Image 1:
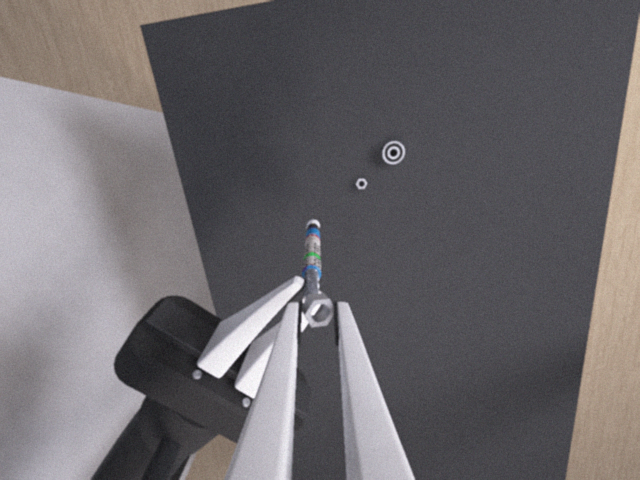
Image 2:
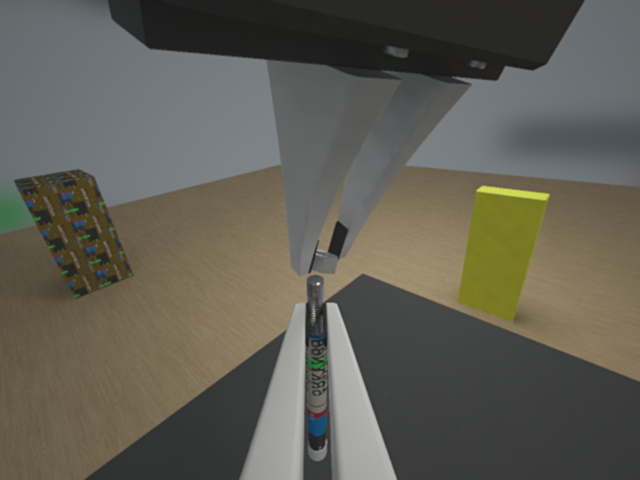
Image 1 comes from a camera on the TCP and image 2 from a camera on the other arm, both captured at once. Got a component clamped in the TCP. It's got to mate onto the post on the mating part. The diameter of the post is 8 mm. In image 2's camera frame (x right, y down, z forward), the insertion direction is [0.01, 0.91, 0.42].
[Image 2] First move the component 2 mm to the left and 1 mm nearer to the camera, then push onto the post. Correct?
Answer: No. Tilt the component's tail end 14 deg to the left and 17 deg nearer to the camera, pivoting on its leading end. Then make that move, and guide it straight on.
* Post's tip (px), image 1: (310,301)
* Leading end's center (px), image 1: (315,306)
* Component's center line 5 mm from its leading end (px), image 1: (319,311)
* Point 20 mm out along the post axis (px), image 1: (309,327)
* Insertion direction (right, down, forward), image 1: [0.00, -0.33, 0.95]
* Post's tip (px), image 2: (315,279)
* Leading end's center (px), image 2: (319,268)
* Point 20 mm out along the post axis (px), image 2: (314,237)
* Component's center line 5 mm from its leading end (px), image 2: (321,257)
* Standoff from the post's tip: 4 mm
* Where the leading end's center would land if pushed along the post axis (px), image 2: (319,277)
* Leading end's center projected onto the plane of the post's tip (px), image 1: (315,301)
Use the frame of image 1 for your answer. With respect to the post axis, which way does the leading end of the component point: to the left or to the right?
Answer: Left
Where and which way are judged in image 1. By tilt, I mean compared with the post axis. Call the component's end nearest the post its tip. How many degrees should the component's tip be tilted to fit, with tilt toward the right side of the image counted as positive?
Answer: 22°
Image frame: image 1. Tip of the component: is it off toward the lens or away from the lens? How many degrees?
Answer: Away from the lens, 5°
